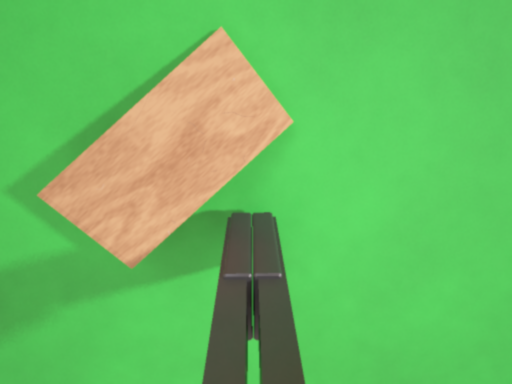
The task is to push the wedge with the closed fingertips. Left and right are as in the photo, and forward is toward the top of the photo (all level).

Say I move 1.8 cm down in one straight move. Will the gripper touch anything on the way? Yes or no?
Yes

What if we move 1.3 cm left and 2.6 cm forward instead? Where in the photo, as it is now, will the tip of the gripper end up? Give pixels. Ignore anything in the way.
[216, 181]

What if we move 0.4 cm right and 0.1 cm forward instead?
[261, 237]

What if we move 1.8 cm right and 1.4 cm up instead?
[301, 261]

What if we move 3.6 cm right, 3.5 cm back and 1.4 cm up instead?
[340, 330]

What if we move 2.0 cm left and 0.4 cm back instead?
[204, 248]
